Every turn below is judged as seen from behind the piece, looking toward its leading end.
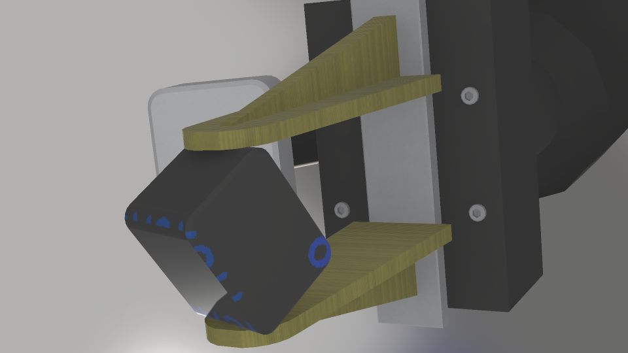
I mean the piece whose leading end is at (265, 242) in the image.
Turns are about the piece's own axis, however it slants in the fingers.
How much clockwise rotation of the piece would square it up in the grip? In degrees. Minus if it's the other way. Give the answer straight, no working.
-32

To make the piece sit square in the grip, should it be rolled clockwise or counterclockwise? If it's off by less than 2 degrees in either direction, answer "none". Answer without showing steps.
counterclockwise
